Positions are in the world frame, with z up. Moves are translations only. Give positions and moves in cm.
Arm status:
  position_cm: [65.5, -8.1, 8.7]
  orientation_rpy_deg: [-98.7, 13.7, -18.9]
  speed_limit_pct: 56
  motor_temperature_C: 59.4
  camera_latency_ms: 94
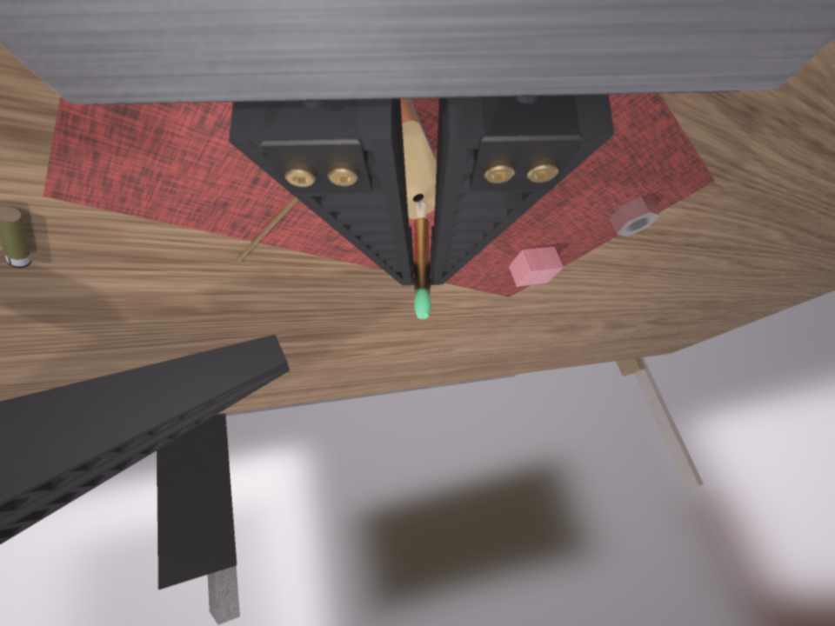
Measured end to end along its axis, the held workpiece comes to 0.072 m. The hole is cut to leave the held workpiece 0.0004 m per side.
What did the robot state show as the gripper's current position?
[65.5, -8.1, 8.7]
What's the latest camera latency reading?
94 ms
